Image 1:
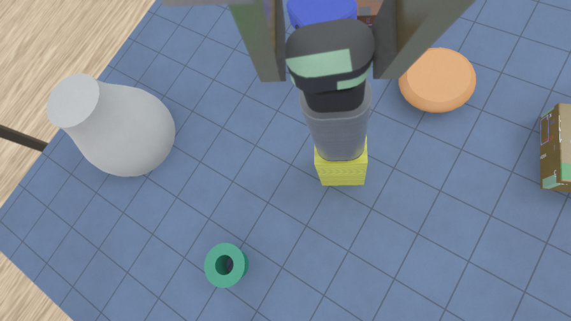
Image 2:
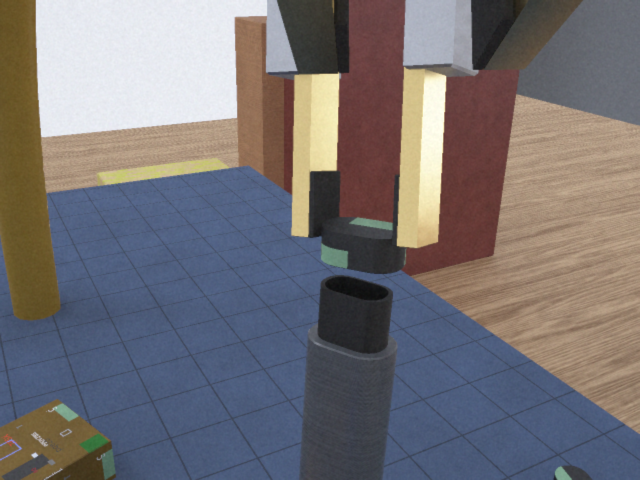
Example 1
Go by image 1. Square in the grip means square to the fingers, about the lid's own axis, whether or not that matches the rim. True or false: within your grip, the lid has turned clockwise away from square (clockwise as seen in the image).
False
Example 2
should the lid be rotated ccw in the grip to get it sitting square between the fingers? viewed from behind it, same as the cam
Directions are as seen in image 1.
no
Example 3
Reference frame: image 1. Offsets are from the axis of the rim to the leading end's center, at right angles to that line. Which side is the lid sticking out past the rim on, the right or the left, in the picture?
left
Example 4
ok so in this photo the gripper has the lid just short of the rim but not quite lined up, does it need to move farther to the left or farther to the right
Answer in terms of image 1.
farther to the right
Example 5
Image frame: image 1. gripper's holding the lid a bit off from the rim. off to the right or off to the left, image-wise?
to the left
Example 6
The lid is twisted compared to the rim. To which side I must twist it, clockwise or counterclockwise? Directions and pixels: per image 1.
Clockwise
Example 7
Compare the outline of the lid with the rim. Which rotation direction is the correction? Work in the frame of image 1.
Clockwise
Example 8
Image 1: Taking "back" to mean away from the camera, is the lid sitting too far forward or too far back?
too far forward
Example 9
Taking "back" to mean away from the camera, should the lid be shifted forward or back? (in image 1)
back
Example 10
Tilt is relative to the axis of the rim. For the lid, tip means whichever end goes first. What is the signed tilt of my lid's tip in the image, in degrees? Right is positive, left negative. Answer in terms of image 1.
-2.3°
